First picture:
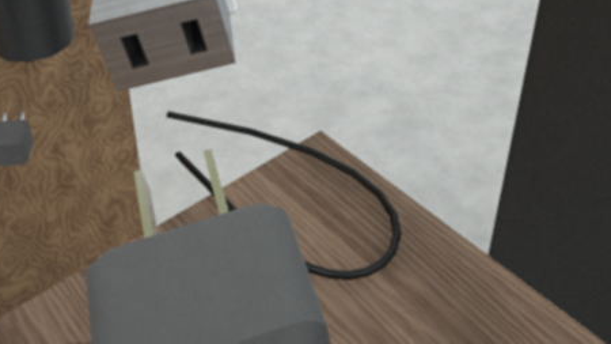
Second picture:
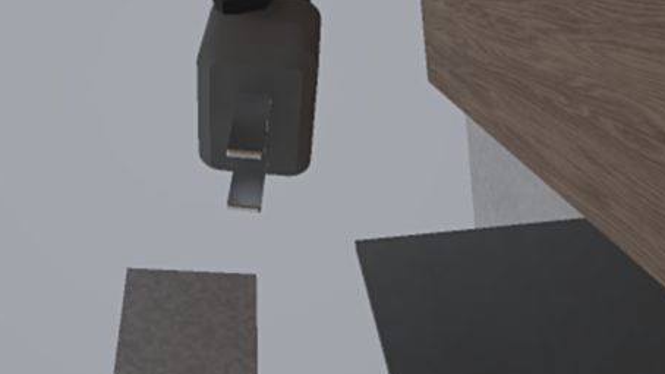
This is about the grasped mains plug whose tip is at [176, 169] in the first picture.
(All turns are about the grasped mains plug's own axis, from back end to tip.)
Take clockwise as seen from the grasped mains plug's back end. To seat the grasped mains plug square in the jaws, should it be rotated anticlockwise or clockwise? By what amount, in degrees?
clockwise, 11.5 degrees
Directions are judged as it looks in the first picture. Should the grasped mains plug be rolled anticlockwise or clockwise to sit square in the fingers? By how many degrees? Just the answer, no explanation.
clockwise, 11.5 degrees
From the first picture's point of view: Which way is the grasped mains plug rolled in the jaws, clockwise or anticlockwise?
anticlockwise
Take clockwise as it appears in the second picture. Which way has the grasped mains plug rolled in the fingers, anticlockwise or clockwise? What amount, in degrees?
clockwise, 11.5 degrees
